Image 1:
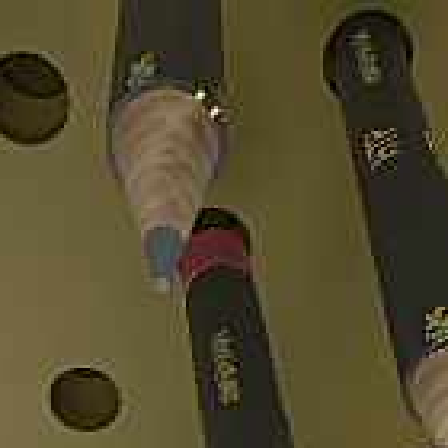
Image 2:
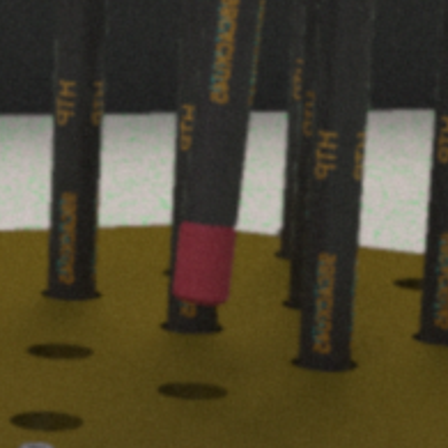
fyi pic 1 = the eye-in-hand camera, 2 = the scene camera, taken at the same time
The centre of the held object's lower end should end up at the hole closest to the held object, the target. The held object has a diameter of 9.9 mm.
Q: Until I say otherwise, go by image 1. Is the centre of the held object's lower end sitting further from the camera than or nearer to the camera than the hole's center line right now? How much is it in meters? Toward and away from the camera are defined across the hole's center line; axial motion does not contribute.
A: 0.0050 m nearer

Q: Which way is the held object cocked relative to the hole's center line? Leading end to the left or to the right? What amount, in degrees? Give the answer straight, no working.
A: 3° left

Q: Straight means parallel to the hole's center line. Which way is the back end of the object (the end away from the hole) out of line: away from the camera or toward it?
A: Toward it

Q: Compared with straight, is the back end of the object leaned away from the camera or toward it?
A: Toward the camera
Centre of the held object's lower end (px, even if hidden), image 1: (213, 261)
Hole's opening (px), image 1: (211, 247)
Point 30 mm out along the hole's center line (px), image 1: (214, 347)
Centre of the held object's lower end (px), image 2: (200, 301)
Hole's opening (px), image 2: (192, 391)
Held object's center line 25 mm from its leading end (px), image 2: (216, 159)
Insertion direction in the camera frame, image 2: [-0.04, 0.97, 0.25]
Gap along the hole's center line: 0.0149 m
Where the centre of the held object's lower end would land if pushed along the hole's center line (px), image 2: (196, 384)
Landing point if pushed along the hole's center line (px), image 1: (212, 215)

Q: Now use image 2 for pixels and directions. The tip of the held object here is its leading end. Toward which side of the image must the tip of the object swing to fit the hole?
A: Right

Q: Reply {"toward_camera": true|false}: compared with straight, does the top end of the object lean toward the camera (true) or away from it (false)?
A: {"toward_camera": false}

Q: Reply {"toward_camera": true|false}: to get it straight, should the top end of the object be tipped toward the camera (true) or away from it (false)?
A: {"toward_camera": true}
